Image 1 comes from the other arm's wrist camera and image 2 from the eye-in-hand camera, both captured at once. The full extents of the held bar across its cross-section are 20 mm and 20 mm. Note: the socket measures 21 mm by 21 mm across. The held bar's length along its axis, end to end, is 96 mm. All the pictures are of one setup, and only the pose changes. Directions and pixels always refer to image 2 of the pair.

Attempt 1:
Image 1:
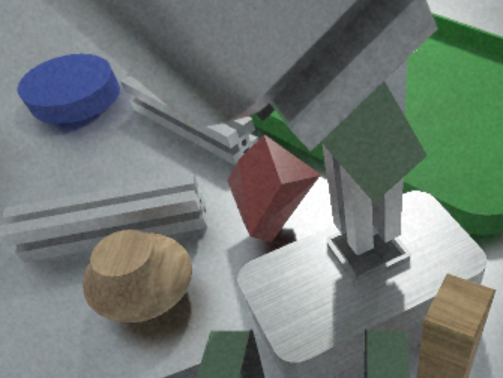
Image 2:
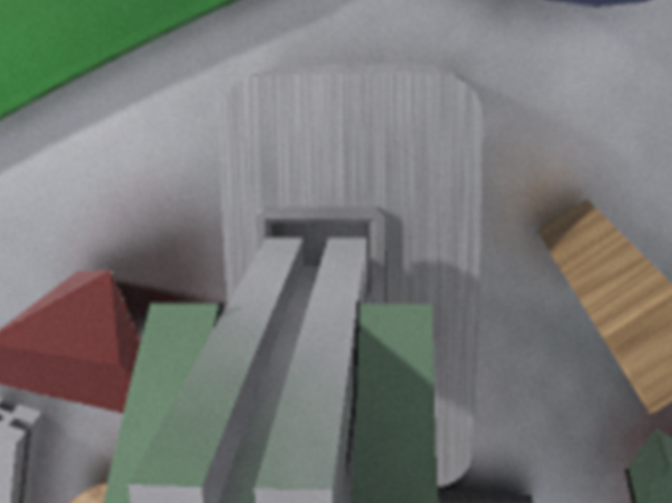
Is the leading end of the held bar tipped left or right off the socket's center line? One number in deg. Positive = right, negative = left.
0

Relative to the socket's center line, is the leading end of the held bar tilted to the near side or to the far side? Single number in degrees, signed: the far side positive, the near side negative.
0

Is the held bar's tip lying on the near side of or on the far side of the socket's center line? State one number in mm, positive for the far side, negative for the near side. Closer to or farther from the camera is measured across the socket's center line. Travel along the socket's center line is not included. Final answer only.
0

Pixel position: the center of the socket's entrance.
(321, 272)

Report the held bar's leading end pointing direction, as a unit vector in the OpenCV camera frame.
[0.00, -0.32, 0.95]

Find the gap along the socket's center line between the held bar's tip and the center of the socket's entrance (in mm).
10

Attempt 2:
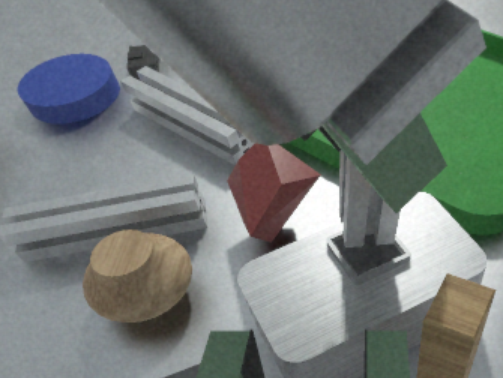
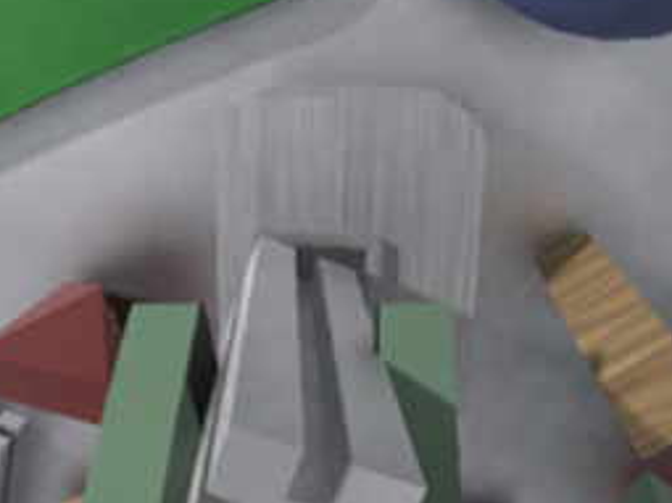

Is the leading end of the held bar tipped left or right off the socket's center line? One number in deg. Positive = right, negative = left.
-5

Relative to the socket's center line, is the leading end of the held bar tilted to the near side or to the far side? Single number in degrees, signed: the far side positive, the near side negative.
6

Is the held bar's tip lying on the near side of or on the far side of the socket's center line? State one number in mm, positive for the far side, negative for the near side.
-1

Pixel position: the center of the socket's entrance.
(315, 298)

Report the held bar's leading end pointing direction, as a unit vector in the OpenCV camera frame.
[-0.12, -0.26, 0.96]

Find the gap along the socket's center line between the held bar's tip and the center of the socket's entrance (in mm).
7

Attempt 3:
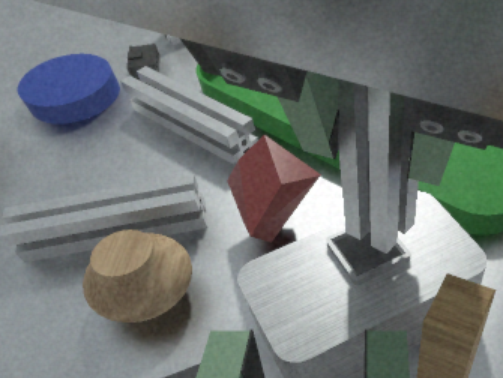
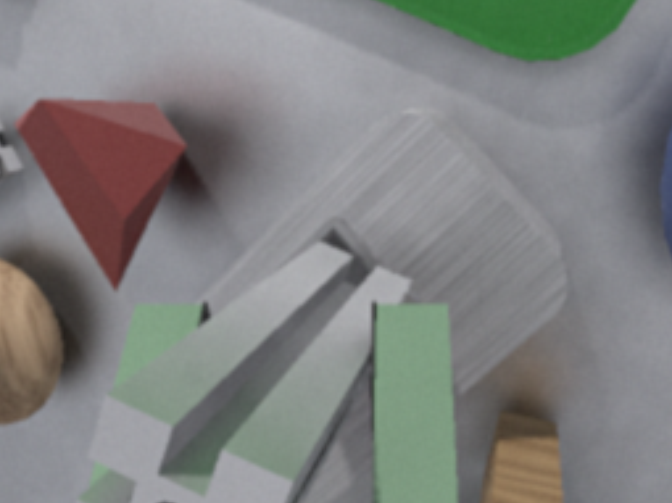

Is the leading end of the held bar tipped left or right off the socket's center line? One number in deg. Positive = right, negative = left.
-1

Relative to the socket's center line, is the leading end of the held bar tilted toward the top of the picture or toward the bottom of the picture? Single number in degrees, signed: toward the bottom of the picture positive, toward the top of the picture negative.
2

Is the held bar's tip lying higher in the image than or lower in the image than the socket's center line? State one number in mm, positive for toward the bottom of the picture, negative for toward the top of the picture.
-2

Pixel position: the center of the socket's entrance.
(333, 303)

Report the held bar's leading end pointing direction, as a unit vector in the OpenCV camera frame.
[0.13, -0.23, 0.97]

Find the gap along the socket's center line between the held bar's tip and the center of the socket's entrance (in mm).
10

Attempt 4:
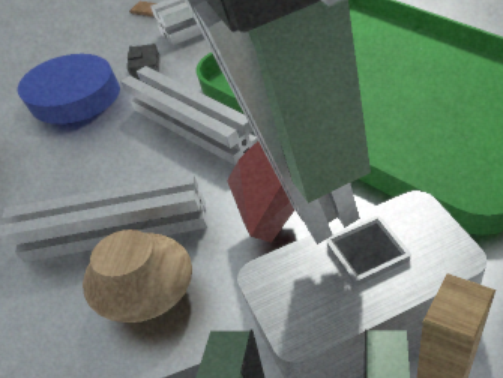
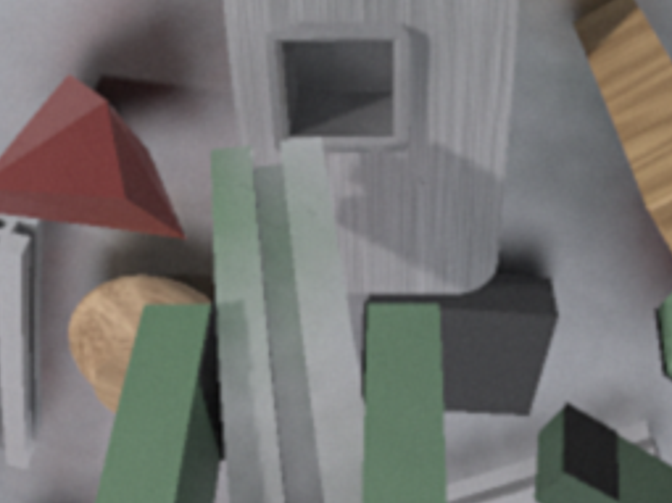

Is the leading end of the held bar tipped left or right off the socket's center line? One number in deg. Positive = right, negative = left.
-12

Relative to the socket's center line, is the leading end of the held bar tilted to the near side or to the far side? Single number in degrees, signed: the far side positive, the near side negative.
-10

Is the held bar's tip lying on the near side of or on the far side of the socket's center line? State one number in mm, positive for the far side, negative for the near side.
14

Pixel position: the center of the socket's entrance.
(339, 93)

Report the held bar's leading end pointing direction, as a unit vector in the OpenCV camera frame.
[-0.16, -0.80, 0.58]

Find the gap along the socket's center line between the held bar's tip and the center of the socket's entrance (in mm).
14

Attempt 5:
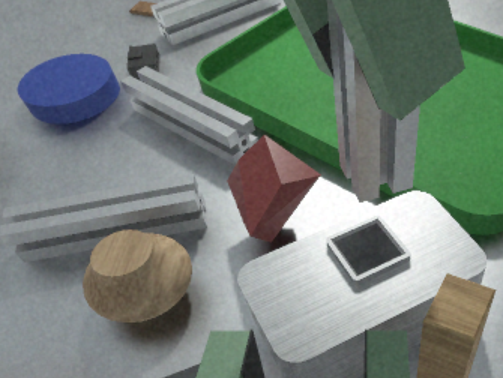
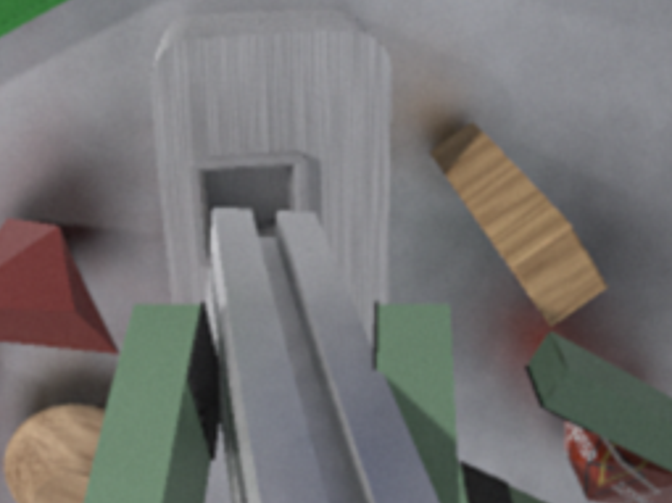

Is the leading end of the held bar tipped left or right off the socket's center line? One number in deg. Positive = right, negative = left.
-3

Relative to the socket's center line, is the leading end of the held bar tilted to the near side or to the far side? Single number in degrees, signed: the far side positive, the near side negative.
0

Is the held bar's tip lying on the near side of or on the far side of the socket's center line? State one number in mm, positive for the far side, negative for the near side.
-5

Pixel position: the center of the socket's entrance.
(251, 212)

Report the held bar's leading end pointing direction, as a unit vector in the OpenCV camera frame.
[-0.24, -0.47, 0.85]

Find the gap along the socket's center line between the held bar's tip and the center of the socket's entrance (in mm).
35
